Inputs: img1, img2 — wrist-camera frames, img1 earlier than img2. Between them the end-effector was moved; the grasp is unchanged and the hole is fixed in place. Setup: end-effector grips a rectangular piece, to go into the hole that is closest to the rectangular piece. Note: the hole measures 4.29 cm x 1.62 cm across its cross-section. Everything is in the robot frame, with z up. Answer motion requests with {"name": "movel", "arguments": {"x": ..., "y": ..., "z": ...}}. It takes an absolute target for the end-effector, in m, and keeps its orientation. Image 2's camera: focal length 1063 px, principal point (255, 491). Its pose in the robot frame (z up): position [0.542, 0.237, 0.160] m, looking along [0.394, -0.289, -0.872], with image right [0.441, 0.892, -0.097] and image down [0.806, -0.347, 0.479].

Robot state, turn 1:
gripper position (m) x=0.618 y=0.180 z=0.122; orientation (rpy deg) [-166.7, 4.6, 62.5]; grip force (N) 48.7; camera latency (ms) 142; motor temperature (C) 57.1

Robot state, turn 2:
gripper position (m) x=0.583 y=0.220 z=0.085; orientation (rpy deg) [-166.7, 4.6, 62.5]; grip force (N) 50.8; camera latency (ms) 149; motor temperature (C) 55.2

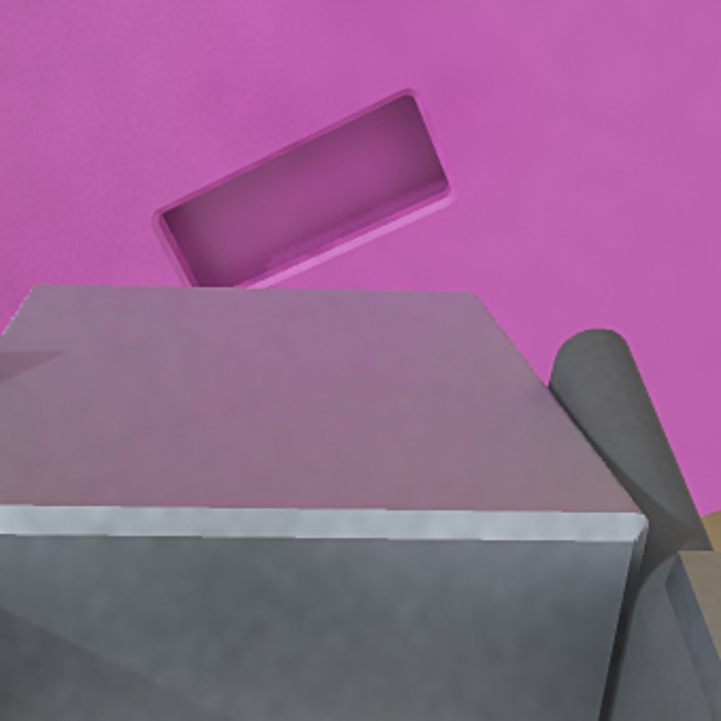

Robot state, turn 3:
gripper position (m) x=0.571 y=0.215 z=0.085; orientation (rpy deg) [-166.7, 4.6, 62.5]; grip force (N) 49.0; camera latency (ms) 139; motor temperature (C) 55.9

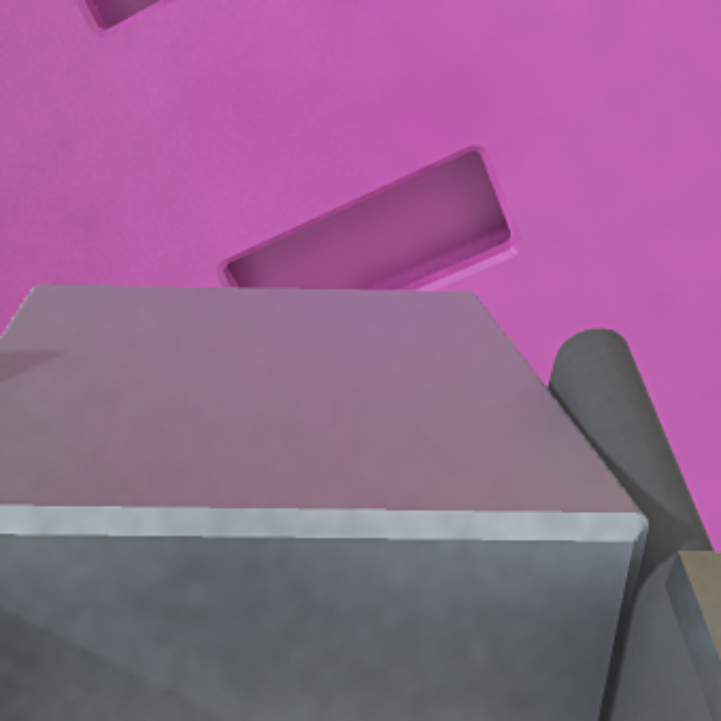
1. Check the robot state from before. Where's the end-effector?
x=0.571 y=0.215 z=0.085

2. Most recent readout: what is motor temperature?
55.9 C

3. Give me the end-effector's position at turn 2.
x=0.583 y=0.220 z=0.085
